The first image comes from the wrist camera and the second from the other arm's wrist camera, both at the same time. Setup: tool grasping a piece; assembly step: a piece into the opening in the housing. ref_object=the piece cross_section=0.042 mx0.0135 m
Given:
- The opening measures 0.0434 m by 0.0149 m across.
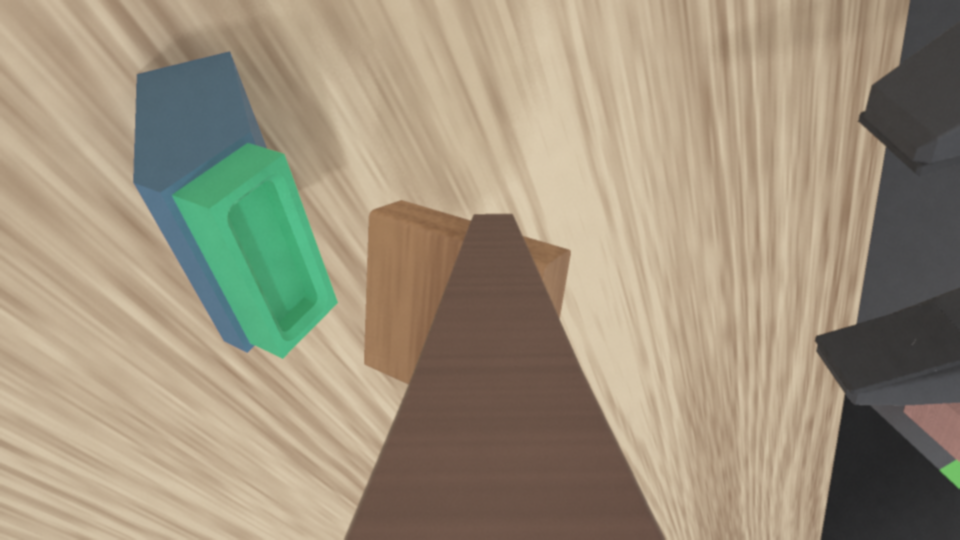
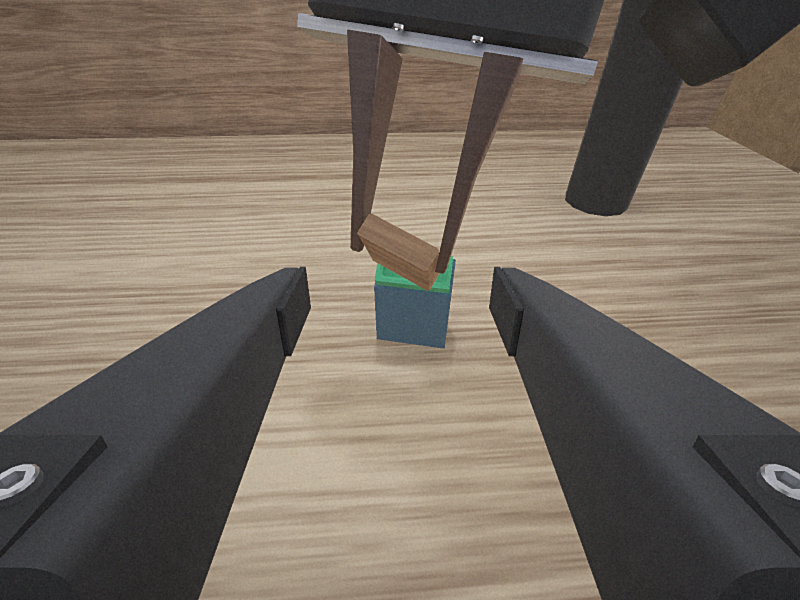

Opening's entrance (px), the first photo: x=283, y=263
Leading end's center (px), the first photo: x=383, y=284
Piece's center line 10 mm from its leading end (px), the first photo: x=416, y=296
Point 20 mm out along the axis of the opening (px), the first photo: x=342, y=286
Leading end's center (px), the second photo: x=405, y=266
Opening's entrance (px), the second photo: x=413, y=268
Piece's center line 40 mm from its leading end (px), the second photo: x=398, y=244
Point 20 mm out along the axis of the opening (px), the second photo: x=411, y=259
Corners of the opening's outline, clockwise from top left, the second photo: x=384, y=254, x=446, y=261, x=443, y=282, x=381, y=275
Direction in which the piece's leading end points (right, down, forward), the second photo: [0.10, 0.20, 0.98]
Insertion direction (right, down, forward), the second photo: [0.10, 0.20, 0.98]
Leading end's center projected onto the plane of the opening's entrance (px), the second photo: x=408, y=277
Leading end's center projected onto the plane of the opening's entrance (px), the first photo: x=304, y=254
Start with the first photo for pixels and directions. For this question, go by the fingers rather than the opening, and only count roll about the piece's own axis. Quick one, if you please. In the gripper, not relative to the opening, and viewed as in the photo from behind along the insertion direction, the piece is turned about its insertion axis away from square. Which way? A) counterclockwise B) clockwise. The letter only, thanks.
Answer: B
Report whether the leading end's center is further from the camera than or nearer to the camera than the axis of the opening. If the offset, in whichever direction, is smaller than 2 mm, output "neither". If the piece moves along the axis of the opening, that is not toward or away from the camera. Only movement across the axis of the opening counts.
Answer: Further
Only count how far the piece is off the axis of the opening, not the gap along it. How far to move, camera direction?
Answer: 6.0 mm toward the camera.
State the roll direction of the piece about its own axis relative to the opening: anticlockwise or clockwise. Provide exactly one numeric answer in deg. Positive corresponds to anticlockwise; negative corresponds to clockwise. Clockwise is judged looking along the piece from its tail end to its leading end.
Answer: -22
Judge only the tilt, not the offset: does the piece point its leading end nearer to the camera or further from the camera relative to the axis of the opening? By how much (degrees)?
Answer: 0 degrees
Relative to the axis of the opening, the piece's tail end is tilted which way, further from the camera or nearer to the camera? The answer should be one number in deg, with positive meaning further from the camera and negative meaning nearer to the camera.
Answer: 0
